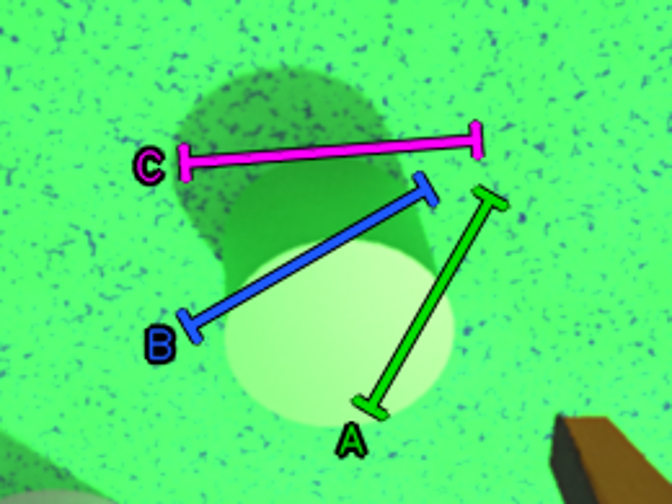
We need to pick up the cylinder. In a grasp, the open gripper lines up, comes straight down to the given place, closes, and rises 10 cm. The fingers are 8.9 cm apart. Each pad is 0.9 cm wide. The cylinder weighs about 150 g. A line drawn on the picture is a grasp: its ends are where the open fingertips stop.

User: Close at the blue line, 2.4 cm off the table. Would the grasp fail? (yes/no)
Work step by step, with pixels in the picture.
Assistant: Open fingertips: (189, 326) and (426, 189)
Way in: clear.
The fingers overlap it by 2.2 cm from their tips.
Width at the pads: 6.4 cm
Once gripped, the pads press on it about 10° from head-on.
Weight: about 150 g
Center of mass: (330, 286), 1.4 cm horizontally from the middle of where it's gripped
The pads can hold that.
Answer: no
